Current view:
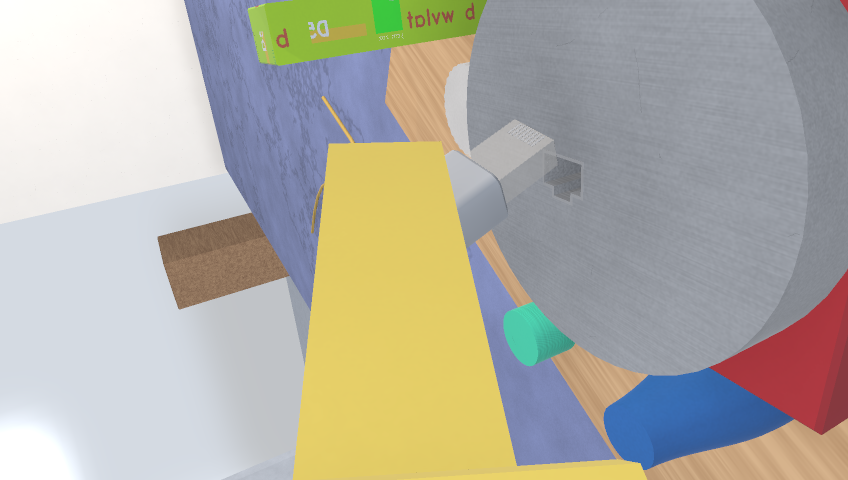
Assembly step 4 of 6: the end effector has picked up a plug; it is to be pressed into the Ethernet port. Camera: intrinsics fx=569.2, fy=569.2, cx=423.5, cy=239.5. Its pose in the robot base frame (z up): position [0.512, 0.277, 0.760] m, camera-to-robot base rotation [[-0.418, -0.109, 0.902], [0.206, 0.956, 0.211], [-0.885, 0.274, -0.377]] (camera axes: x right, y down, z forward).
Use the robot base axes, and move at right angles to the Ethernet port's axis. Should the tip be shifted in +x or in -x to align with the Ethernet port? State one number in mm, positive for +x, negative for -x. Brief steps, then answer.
Move down in the image ≈ 8.1 mm, along [-0.14, 0.99, 0.00]
Move away from the camera ≈ 3.9 mm, along [0.99, 0.14, 0.00]
x: 8.1 × -0.14 + 3.9 × 0.99 = 2.7 mm
Answer: 2.7

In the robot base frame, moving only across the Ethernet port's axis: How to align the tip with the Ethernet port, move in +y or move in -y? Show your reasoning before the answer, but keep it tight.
Move down in the image ≈ 8.1 mm, along [-0.14, 0.99, 0.00]
Move away from the camera ≈ 3.9 mm, along [0.99, 0.14, 0.00]
y: 8.1 × 0.99 + 3.9 × 0.14 = 8.6 mm
Answer: +y

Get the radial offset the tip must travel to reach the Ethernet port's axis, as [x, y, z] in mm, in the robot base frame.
[2.7, 8.6, 0.0]

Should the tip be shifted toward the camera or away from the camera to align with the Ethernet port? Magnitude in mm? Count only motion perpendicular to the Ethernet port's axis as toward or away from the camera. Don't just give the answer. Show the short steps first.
Tip at [536, 141], Ethernet port at [562, 174]
Gap along the axis ≈ 7.1 mm
Pushed straight in, it lands at [564, 134]
Its miss has a component of 11.5 px toward the camera
Scale that way ≈ 2.95 px/mm
Offset = 11.5 / 2.95 = 3.9 mm
Answer: 3.9 mm away

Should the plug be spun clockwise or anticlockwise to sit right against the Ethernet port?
anticlockwise

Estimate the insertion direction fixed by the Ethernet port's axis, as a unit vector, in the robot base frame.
[0.00, 0.00, -1.00]

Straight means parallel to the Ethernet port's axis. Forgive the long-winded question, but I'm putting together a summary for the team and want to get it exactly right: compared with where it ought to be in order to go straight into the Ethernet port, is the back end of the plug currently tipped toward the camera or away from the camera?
Away

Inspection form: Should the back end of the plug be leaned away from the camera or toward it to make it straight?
The back end should be leaned 7° toward the camera.

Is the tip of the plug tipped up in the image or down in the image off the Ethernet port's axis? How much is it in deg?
20 degrees up

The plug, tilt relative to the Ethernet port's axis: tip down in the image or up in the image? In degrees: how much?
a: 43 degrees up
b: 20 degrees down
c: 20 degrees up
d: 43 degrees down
c
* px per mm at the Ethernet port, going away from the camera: 2.9
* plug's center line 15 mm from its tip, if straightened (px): [474, 157]
